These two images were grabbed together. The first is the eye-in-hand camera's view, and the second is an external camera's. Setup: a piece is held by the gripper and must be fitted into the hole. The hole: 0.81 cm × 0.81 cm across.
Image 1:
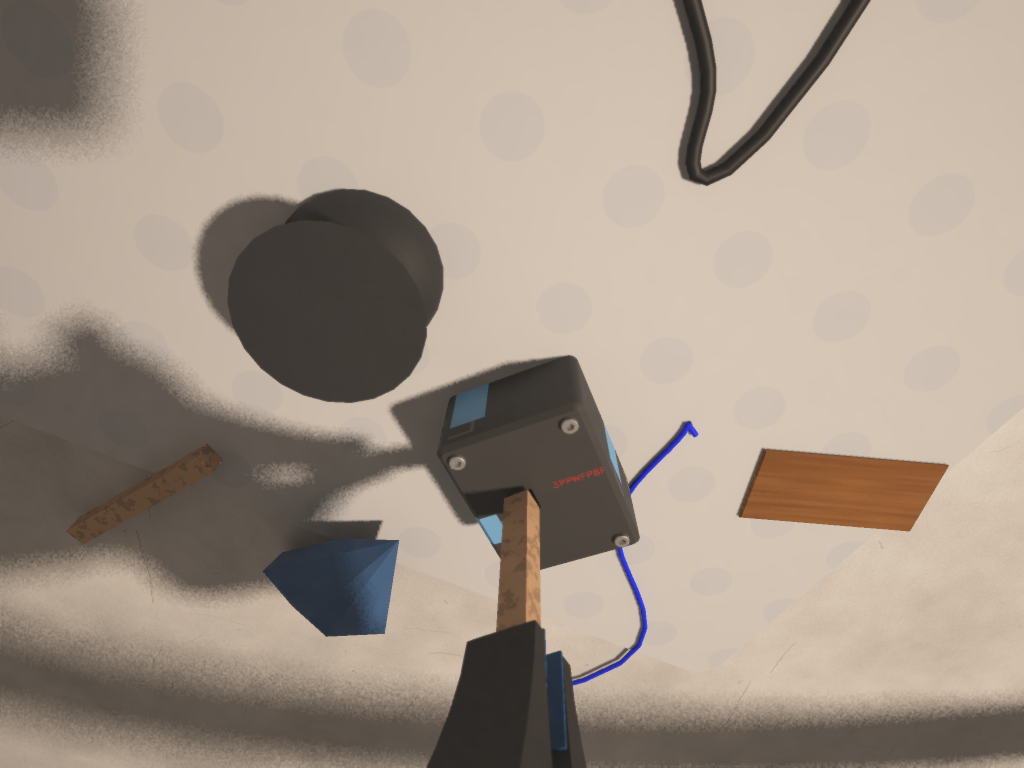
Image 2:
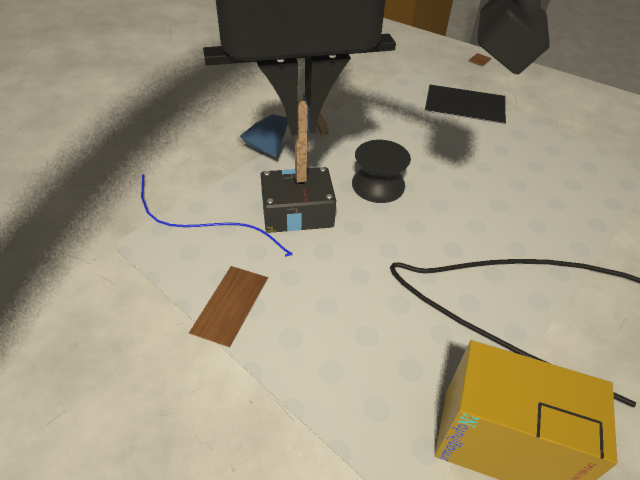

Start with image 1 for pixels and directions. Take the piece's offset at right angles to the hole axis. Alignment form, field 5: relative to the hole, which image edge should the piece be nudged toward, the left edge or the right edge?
Right edge

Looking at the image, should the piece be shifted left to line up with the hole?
No

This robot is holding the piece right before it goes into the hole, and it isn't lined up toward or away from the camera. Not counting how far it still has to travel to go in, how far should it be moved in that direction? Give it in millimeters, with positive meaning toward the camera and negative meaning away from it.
-1.4 mm

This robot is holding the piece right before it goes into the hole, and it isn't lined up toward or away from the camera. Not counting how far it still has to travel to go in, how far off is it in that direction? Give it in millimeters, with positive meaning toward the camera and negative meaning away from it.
+1.4 mm

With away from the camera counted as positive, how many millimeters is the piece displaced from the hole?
-1.4 mm

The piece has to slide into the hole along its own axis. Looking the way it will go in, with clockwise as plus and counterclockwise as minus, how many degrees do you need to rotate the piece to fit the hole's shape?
+5°
